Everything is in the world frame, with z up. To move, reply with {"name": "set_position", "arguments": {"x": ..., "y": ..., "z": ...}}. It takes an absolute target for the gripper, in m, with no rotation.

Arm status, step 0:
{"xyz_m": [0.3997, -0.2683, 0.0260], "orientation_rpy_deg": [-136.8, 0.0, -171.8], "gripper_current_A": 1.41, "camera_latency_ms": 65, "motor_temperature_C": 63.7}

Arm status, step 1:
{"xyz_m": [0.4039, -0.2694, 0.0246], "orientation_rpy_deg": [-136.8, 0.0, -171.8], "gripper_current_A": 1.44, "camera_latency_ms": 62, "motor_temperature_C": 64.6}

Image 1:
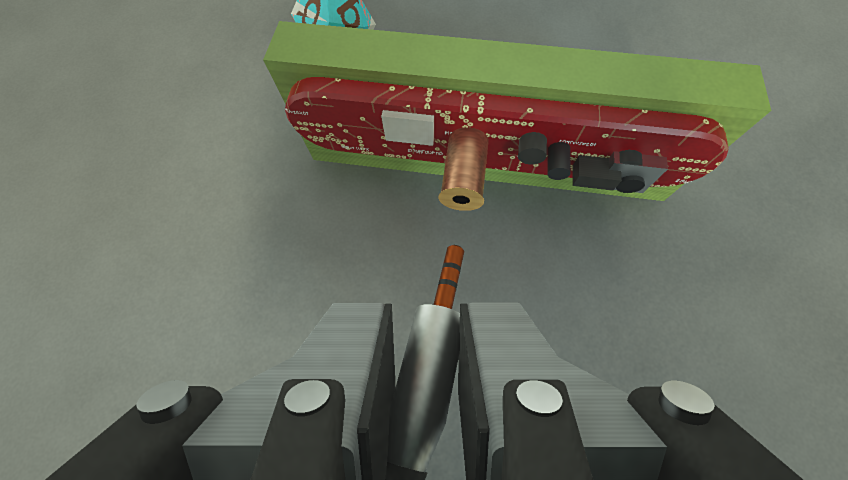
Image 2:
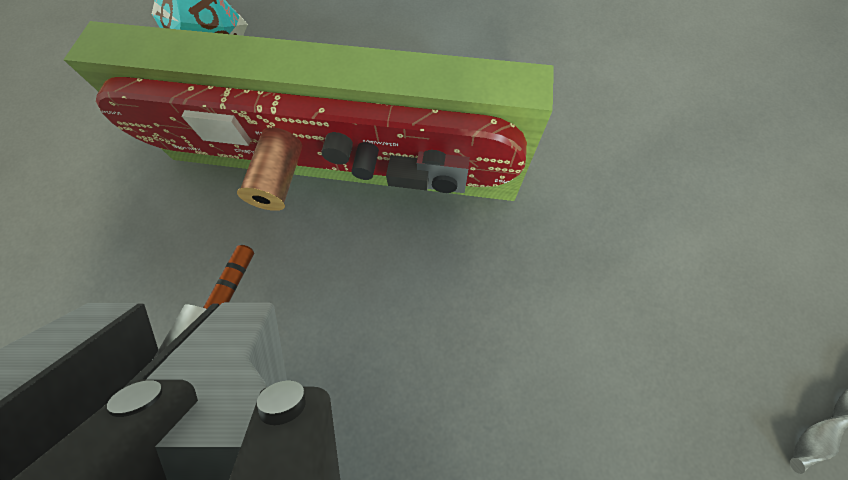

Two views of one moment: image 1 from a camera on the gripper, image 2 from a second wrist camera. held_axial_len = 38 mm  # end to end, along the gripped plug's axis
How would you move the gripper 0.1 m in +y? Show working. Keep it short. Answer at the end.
Now at [0.4039, -0.2694, 0.0246]
Move by [0.0000, 0.1000, 0.0000]
x: 0.4039 + 0.0000 = 0.4039
y: -0.2694 + 0.1000 = -0.1694
z: 0.0246 + 0.0000 = 0.0246
Answer: {"name": "set_position", "arguments": {"x": 0.4039, "y": -0.1694, "z": 0.0246}}
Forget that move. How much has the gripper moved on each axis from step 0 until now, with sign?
[0.0042, -0.0011, -0.0014]
